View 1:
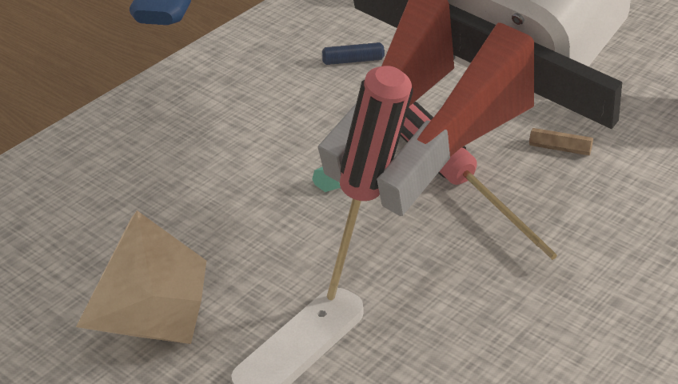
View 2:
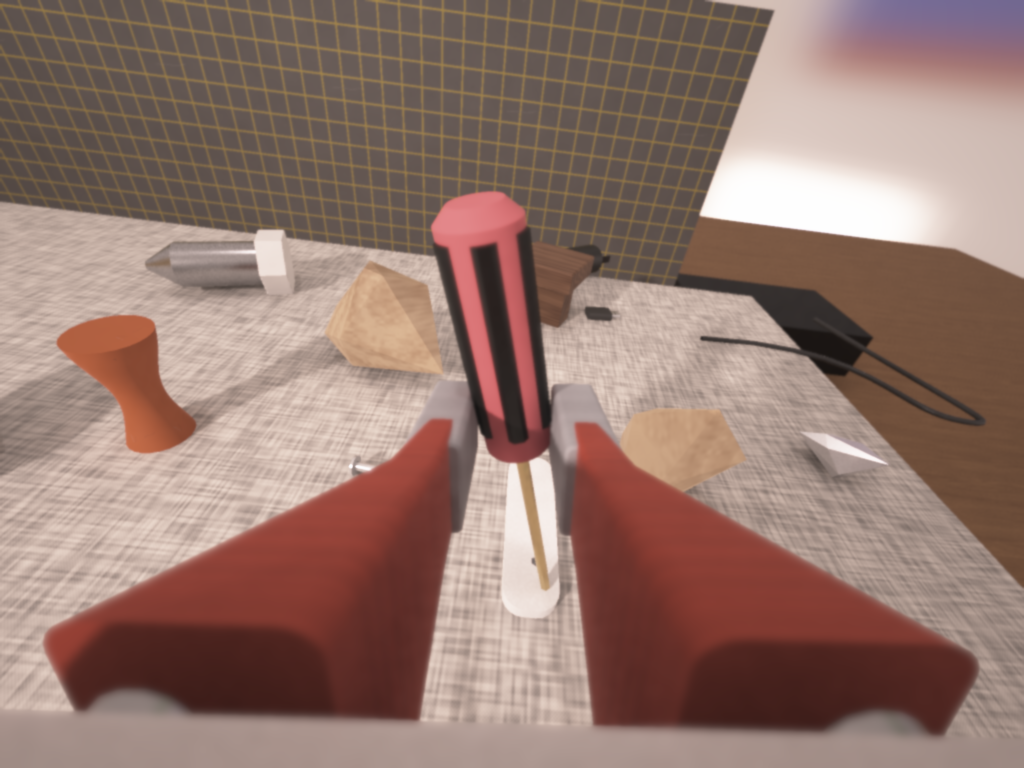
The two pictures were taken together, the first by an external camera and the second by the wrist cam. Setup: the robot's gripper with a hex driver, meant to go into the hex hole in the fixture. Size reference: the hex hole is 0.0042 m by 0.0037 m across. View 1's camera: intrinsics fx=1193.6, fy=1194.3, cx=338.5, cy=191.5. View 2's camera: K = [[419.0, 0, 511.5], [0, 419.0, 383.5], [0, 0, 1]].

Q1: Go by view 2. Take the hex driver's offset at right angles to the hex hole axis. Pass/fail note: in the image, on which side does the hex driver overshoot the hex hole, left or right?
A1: Right
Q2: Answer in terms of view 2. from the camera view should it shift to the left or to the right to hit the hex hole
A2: to the left
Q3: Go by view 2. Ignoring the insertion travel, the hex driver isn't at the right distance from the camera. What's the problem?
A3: It's too close to the camera.
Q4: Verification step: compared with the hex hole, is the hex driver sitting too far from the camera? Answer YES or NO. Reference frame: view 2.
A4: NO
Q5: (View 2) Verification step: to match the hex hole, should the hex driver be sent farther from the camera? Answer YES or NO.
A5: YES
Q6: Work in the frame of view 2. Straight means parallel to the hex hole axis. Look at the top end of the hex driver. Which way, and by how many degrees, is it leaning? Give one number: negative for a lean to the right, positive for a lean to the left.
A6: +14°
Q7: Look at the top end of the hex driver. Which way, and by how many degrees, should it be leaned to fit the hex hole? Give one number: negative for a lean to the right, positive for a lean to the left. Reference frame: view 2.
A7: -14°
